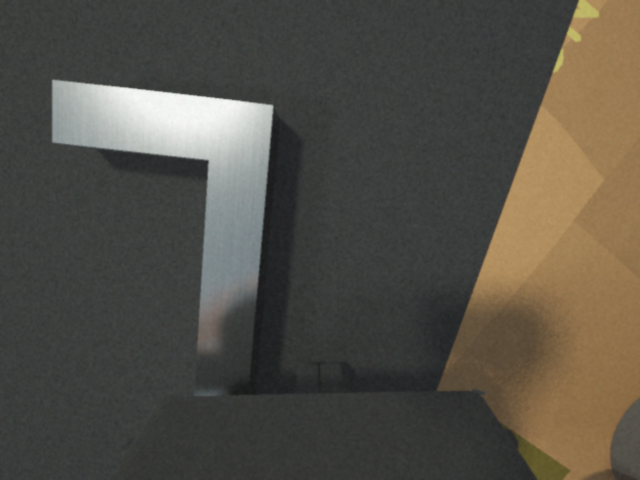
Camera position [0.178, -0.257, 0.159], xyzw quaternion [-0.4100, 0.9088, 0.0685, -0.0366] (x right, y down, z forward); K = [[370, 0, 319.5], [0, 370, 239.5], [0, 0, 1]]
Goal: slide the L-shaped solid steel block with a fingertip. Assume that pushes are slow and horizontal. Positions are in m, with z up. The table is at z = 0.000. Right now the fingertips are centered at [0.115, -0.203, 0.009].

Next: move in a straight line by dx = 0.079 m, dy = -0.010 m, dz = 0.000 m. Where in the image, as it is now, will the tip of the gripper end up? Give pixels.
[210, 226]

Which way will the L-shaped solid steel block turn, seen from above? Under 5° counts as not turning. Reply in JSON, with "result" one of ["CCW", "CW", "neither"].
{"result": "CW"}

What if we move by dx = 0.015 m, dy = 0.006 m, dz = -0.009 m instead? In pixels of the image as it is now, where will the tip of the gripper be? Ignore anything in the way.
[287, 351]

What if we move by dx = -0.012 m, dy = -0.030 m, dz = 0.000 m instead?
[388, 352]

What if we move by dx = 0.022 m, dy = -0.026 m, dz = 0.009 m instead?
[333, 308]

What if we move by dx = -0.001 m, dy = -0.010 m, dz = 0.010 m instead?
[340, 375]

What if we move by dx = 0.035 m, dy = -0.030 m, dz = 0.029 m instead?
[317, 293]
